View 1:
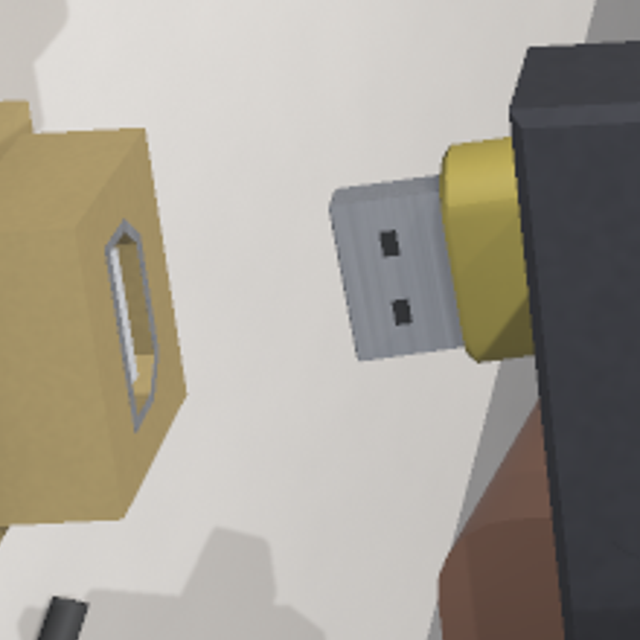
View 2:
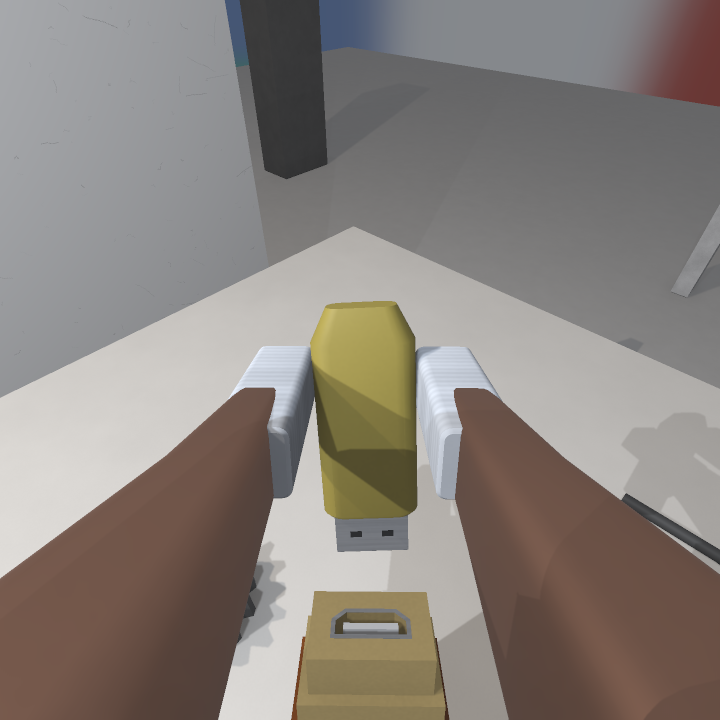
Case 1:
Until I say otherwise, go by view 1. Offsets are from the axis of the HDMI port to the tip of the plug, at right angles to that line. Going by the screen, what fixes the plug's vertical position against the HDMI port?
Bring it lower
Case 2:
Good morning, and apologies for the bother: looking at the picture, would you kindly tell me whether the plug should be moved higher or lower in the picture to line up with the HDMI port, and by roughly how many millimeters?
Lower, by 2.7 mm
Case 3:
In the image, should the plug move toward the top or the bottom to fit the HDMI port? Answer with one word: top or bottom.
bottom
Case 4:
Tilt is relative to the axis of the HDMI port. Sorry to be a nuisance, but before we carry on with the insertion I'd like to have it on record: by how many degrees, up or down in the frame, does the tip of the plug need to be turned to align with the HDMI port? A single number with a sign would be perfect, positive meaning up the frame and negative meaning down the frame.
+4°
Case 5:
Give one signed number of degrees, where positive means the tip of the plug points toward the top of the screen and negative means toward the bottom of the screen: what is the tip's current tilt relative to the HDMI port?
-4
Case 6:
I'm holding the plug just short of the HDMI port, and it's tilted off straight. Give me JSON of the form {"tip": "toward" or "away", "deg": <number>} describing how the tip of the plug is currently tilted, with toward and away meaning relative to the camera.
{"tip": "toward", "deg": 2}
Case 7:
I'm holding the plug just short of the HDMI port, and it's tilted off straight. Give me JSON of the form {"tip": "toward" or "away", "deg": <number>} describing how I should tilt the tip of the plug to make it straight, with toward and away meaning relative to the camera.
{"tip": "away", "deg": 2}
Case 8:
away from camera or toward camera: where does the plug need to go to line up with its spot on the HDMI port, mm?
toward camera, 5.0 mm
